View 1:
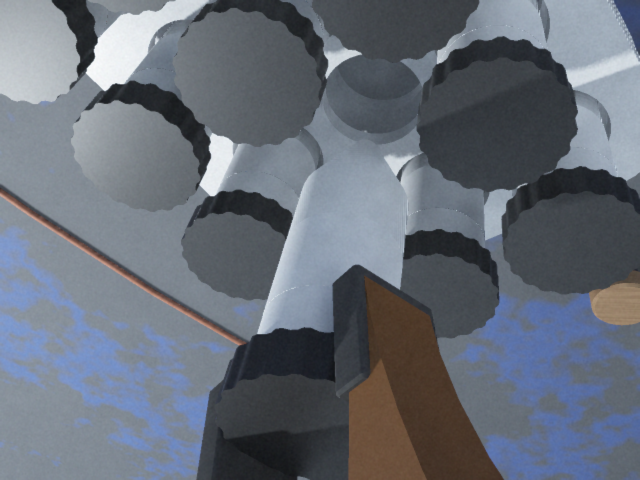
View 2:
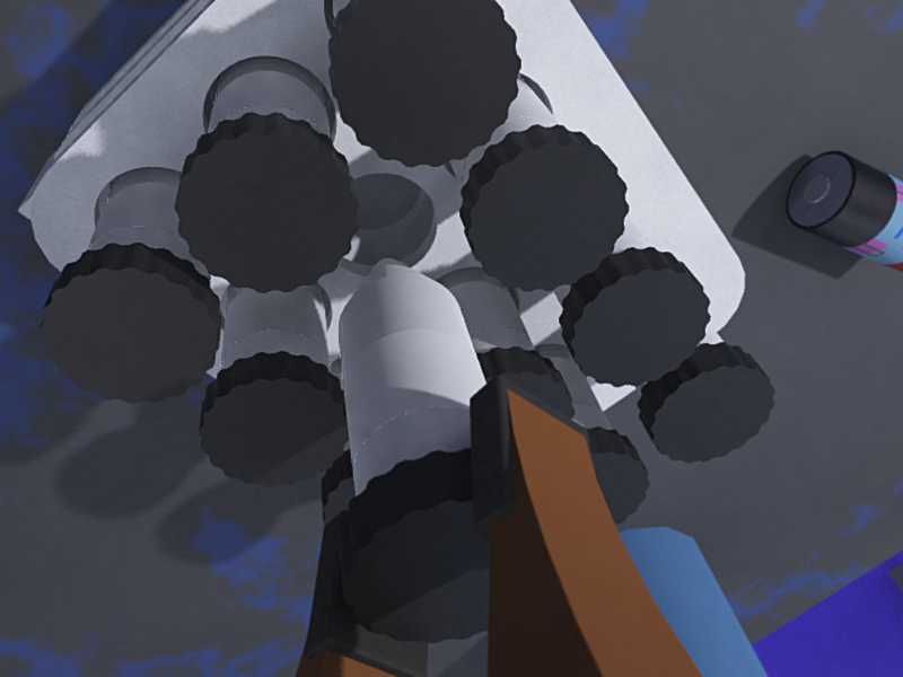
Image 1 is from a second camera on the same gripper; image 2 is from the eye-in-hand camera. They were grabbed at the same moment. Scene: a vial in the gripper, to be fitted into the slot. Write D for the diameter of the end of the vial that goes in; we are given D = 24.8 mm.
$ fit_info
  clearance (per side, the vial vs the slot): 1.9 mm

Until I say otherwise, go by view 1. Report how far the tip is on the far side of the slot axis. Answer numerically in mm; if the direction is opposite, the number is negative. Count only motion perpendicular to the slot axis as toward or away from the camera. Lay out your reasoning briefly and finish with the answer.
View 1: tip at [365, 149], slot at [372, 101]
View 2: tip at [387, 270], slot at [380, 227]
Let g be the gap along the axis, d the offset away from view 1's camera, and s the offset to the right in view 1
s ≈ 0.8 mm
In view 1 it looks 12.2 mm out along the axis: 0.51 g + 0.86 d = 12.2
In view 2 it looks 9.5 mm out along the axis: 0.48 g - 0.85 d - 0.23 s = 9.5
Solving: g = 22.1 mm, d = 1.1 mm
Final answer: 1.1
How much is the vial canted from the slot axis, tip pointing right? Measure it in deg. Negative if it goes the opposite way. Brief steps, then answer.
Tip at [365, 149]
50 mm back along its center line: [336, 291]
If it were straight, that would be at [336, 290]
The difference has a component of 0.2 px left
At about 5.04 px/mm, that's 0.2 / 5.04 = 0.0 mm
Its rear end leans asin(0.0 / 50) = 0° that way
Final answer: 0
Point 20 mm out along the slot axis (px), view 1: [364, 140]
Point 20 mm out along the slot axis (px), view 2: [389, 269]
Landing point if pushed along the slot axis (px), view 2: [377, 223]
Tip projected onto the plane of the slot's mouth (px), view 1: [374, 105]
